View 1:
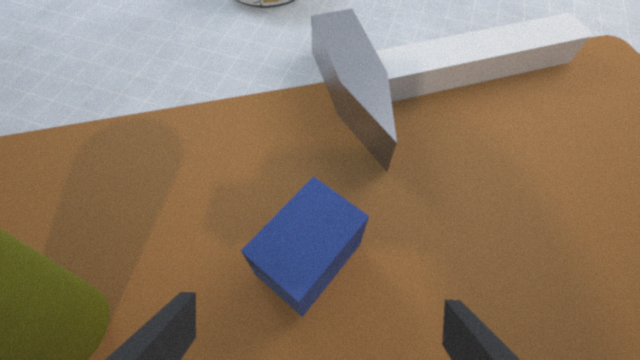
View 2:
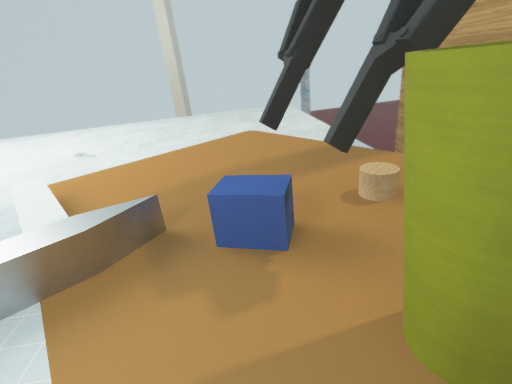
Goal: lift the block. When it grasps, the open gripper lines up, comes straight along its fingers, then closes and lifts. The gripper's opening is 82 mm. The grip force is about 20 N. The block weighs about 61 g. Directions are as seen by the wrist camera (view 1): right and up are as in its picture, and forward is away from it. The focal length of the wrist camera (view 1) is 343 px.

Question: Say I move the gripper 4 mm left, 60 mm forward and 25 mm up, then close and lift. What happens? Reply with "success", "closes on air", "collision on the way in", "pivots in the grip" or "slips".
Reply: success

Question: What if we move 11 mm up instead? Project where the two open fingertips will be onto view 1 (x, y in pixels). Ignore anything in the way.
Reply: (196, 283) and (443, 290)

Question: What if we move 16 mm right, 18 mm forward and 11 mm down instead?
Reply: (254, 324) and (468, 330)

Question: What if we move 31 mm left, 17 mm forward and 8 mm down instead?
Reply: (131, 319) and (346, 326)

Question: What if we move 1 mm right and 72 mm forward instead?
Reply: (245, 263) and (397, 267)
